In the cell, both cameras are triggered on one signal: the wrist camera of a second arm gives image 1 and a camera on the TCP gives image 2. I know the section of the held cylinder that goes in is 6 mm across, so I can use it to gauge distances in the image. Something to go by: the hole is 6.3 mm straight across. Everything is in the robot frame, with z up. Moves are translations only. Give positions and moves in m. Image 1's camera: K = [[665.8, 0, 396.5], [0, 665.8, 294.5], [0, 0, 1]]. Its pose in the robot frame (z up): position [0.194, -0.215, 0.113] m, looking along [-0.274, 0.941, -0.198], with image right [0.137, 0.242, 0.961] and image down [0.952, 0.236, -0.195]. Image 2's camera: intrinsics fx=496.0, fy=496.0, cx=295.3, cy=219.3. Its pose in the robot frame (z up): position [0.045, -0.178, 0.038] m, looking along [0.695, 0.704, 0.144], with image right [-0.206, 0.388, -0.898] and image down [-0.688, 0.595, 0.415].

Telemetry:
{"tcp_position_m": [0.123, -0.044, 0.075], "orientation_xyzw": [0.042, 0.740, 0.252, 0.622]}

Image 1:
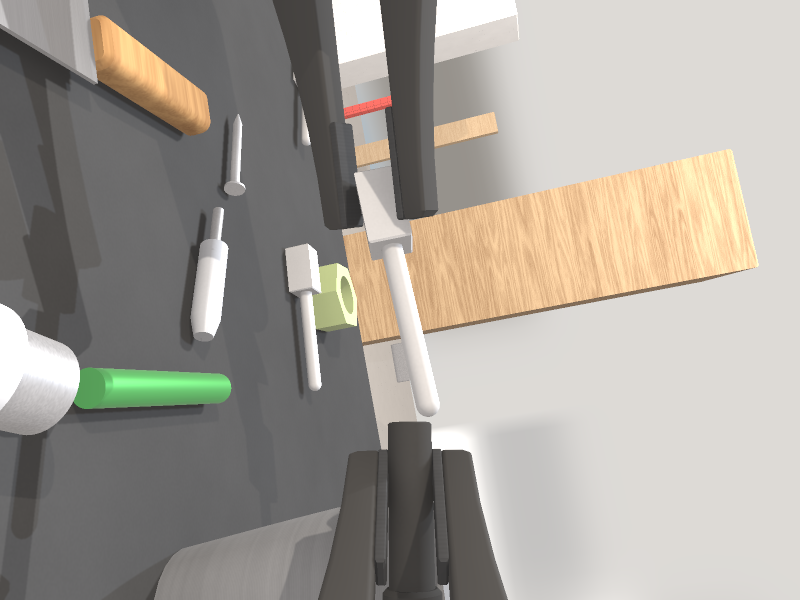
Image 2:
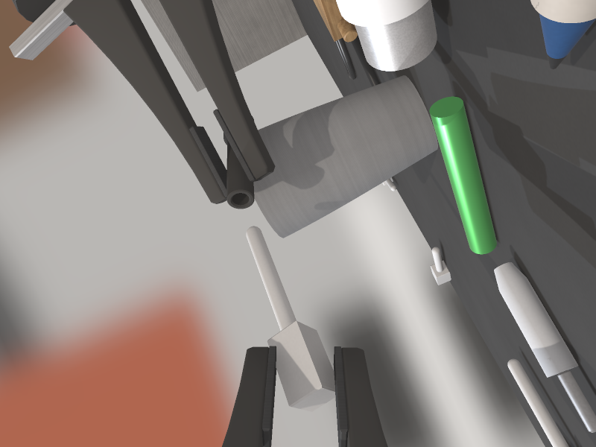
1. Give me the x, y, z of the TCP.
[0.123, -0.044, 0.075]
